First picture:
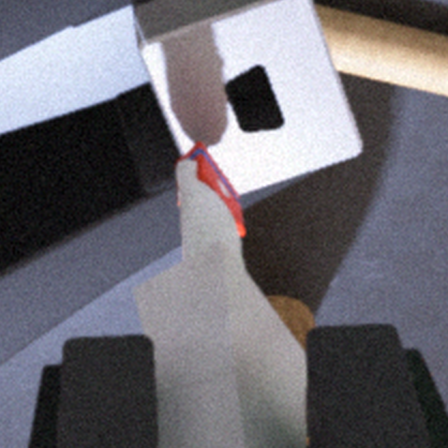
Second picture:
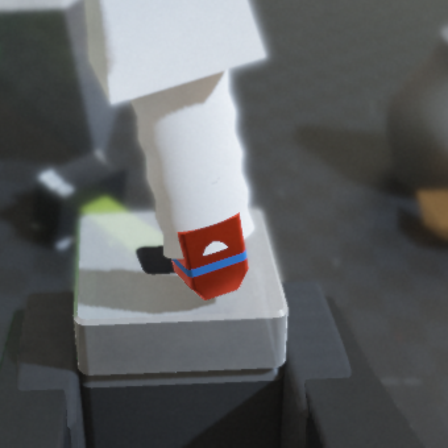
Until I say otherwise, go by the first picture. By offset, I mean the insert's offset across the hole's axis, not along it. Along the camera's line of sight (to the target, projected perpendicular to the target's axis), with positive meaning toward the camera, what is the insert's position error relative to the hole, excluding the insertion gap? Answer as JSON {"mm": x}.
{"mm": -4.4}

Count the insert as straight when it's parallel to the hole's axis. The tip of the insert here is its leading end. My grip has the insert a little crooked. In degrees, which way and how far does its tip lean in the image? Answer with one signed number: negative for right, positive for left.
-2.1°

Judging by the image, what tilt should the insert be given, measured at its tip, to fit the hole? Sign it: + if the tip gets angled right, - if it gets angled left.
-2.1°

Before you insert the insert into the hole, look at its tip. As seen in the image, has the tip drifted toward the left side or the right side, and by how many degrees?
The right side, 2.1 degrees

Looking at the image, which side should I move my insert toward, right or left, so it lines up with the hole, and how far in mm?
Right, 5.9 mm

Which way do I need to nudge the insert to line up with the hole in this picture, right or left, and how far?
Right, 5.9 mm

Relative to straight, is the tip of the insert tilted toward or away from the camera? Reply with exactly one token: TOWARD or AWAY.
AWAY

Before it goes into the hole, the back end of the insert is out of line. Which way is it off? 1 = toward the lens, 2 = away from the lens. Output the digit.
1

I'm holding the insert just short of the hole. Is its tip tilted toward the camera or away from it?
Away from the camera.

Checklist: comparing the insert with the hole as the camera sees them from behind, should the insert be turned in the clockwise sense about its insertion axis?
Yes
